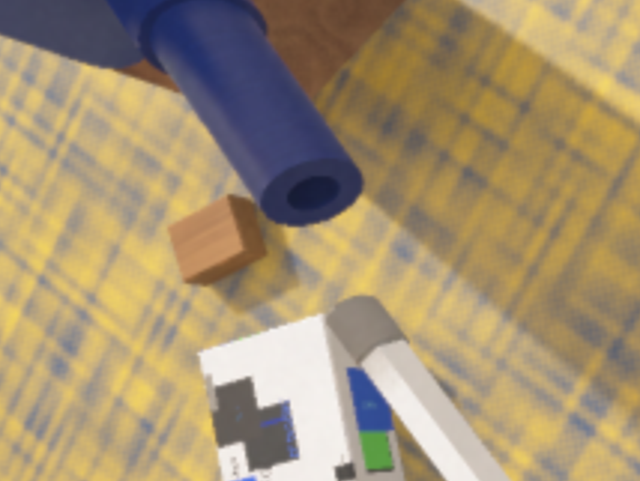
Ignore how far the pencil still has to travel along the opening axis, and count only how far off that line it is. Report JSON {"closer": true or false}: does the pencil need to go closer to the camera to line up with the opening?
{"closer": false}

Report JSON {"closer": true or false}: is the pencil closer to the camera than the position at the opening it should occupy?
{"closer": true}

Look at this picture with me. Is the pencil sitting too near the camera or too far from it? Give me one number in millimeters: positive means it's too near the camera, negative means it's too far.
+8.9 mm

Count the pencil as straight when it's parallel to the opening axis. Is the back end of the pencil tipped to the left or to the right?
right

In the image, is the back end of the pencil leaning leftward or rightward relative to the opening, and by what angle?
Rightward, 2°

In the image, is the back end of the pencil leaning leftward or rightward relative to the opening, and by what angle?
Rightward, 2°

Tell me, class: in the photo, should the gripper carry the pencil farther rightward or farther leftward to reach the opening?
It should carry it farther rightward.

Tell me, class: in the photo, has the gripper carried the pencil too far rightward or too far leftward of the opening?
It has carried it too far leftward.

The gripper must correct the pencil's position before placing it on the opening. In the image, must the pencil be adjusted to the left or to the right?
To the right
